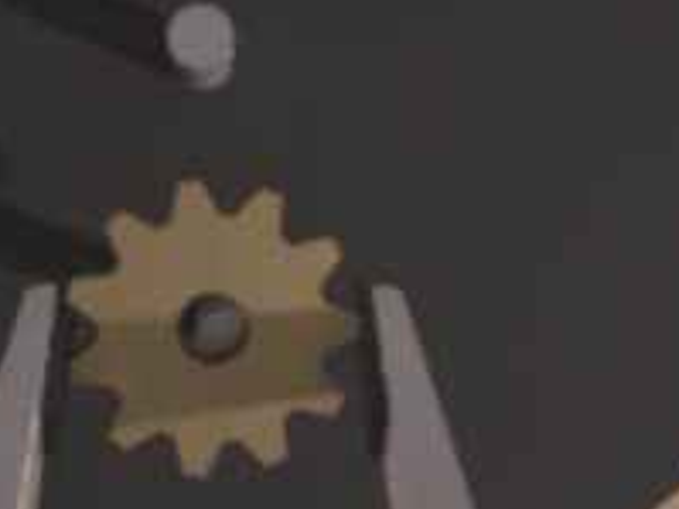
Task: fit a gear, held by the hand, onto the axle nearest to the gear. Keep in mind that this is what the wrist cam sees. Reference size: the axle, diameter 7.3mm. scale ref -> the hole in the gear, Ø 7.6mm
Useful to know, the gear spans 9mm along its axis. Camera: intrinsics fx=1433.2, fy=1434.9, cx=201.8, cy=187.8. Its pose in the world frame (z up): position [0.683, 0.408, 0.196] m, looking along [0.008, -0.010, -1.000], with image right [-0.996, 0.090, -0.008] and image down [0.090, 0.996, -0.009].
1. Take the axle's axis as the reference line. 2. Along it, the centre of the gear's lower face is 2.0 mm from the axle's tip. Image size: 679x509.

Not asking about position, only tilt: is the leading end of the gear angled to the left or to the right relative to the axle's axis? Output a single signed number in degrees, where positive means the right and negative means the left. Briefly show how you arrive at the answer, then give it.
Leading end at (209,319)
10 mm back along its center line: (213,329)
If it were straight, that would be at (209,327)
The difference has a component of 3.9 px to the right
At about 9.66 px/mm, that's 3.9 / 9.66 = 0.4 mm
Its back end leans asin(0.4 / 10) = 2° that way, so its leading end points to the left
Answer: -2

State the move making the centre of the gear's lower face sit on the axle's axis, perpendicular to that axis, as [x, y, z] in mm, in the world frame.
[-1.8, 2.8, 0.0]

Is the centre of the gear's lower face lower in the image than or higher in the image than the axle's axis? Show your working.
Leading end at (209,319), axle at (228,341)
Gap along the axis ≈ 2.0 mm
Pushed straight on, it lands at (209,317)
Its miss has a component of 23.4 px toward the top of the picture
Scale that way ≈ 8.96 px/mm
Offset = 23.4 / 8.96 = 2.6 mm
Answer: higher

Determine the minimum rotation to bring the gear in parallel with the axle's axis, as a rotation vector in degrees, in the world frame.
[2, 2, 0]

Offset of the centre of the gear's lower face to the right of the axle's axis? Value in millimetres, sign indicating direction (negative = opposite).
-2.1

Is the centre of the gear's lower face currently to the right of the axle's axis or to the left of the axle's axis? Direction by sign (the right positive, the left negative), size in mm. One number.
-2.1

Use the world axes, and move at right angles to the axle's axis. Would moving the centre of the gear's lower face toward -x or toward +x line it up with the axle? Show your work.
Move to the right ≈ 2.1 mm, along [-1.00, 0.09, 0.00]
Move toward the bottom of the picture ≈ 2.6 mm, along [0.09, 1.00, 0.00]
x: 2.1 × -1.0 + 2.6 × 0.09 = -1.9 mm
Answer: -x

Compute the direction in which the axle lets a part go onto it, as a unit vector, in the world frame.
[0.00, 0.00, -1.00]

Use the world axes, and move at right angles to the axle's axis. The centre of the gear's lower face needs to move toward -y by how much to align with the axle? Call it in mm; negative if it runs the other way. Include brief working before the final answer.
Move to the right ≈ 2.1 mm, along [-1.00, 0.09, 0.00]
Move toward the bottom of the picture ≈ 2.6 mm, along [0.09, 1.00, 0.00]
y: 2.1 × 0.09 + 2.6 × 1.0 = 2.8 mm
Answer: -2.8

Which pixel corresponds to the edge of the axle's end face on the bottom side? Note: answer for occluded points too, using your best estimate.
(228,373)

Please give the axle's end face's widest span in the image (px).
65 px

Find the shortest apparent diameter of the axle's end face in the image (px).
65 px

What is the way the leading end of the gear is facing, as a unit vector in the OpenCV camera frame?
[-0.03, -0.02, 1.00]

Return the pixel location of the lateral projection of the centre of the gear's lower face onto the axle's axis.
(228,342)
